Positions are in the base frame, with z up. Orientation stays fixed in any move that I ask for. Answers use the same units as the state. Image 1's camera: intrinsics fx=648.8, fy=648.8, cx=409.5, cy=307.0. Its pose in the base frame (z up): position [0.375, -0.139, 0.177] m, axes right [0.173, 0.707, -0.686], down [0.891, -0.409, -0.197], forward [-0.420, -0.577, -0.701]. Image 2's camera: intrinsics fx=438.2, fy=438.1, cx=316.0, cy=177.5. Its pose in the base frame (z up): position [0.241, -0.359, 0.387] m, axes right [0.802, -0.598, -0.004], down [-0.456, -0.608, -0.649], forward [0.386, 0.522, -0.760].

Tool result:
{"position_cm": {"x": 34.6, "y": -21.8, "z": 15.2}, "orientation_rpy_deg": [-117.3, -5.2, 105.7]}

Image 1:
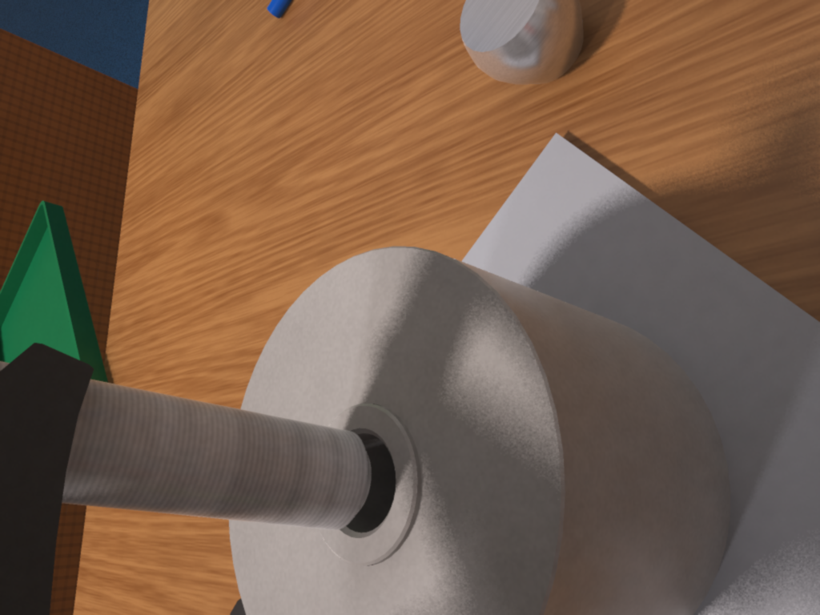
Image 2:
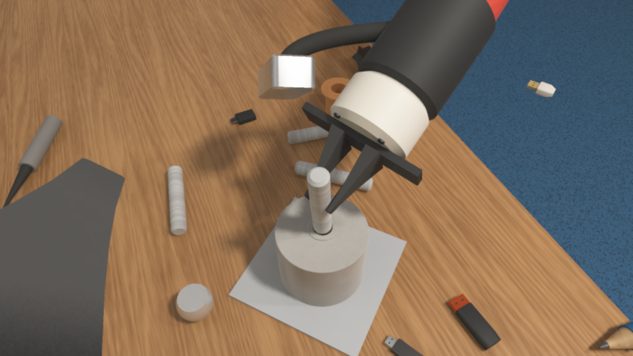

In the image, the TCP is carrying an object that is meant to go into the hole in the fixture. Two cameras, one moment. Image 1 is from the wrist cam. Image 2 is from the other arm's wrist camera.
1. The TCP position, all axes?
{"x": 34.6, "y": -21.8, "z": 15.2}
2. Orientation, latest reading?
[-117.3, -5.2, 105.7]
